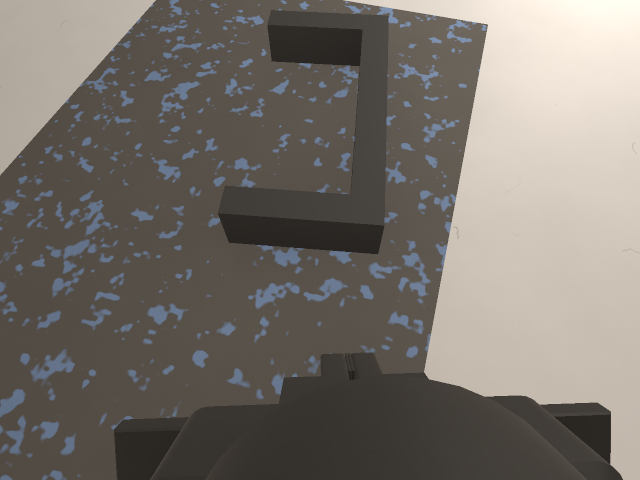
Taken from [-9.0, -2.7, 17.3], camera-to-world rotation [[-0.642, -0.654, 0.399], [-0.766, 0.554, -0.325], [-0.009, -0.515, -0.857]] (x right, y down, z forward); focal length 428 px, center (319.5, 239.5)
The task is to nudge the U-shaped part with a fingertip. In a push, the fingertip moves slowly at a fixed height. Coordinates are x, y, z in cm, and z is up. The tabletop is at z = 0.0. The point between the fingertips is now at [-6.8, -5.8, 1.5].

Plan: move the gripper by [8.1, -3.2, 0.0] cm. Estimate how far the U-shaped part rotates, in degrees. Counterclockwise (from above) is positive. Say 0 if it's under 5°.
-7
